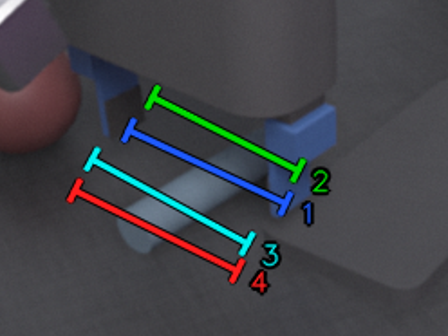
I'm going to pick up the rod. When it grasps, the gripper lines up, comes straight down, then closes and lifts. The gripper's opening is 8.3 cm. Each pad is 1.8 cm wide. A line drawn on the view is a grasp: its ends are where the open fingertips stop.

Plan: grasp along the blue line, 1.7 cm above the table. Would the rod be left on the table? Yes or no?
Yes
